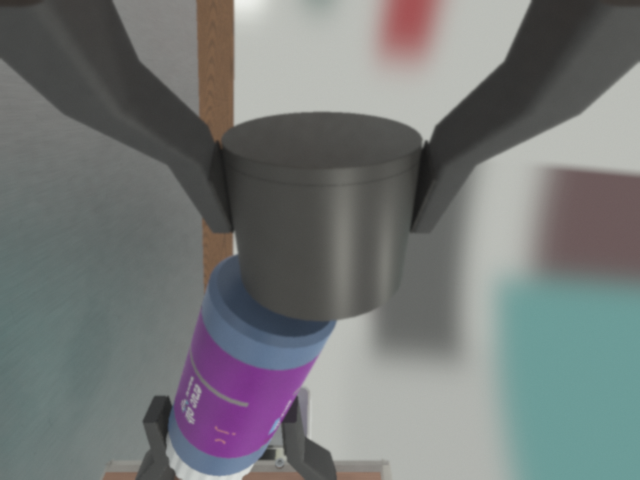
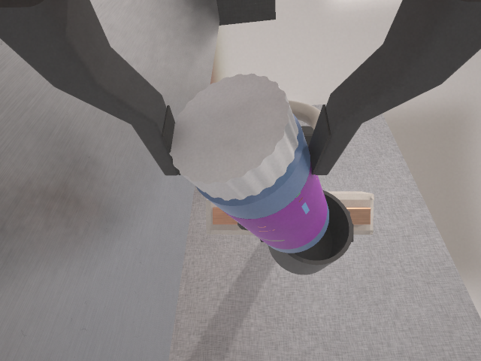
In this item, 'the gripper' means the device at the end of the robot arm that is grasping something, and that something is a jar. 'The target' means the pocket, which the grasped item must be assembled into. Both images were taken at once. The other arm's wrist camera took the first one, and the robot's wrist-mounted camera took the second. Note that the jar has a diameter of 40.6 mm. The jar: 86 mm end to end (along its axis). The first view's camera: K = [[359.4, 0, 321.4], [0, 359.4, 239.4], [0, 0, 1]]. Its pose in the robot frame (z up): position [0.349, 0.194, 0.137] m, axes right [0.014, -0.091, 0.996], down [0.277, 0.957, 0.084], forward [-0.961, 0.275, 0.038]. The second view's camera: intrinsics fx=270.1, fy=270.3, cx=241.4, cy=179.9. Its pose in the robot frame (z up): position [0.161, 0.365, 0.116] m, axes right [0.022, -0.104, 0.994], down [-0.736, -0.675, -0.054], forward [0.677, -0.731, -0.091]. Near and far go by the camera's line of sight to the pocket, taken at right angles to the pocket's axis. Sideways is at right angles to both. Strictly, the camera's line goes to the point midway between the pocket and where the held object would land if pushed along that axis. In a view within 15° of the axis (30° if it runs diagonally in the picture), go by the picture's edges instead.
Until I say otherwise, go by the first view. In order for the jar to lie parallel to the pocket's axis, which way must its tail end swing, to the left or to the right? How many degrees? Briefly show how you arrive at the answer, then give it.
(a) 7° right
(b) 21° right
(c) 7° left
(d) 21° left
Leading end at (278, 289)
50 mm back along its center line: (237, 387)
If it were straight, that would be at (286, 392)
The difference has a component of 49.5 px to the left
At about 2.71 px/mm, that's 49.5 / 2.71 = 18.3 mm
Its tail end leans asin(18.3 / 50) = 21° that way, so its leading end points to the right
Answer: b
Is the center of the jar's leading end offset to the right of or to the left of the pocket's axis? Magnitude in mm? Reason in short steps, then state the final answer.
Leading end at (278, 289), pocket at (321, 263)
Gap along the axis ≈ 8.4 mm
Pushed straight in, it lands at (276, 266)
Its miss has a component of 45.2 px to the left
Scale that way ≈ 3.44 px/mm
Offset = 45.2 / 3.44 = 13.1 mm
Answer: 13.1 mm left
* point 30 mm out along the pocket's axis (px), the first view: (321, 336)
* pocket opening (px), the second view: (312, 223)
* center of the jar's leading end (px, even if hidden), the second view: (291, 216)
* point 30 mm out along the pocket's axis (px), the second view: (325, 204)
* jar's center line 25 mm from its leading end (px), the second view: (279, 200)
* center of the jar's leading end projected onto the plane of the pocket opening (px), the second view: (289, 221)
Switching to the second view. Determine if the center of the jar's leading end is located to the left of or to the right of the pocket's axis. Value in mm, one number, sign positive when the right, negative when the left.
-11.6
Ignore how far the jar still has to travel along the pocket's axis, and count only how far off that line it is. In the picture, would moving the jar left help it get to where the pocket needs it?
No
